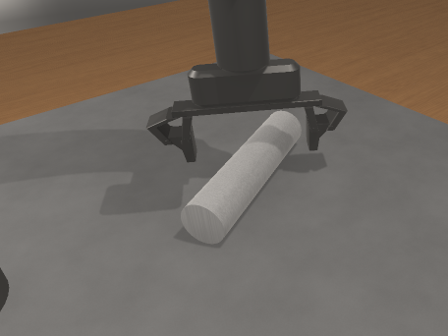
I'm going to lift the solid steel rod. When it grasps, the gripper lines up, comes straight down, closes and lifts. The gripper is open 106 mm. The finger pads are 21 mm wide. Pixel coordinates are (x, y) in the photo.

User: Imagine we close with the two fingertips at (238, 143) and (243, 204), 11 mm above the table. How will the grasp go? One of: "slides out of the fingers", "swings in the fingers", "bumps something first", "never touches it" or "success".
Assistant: bumps something first
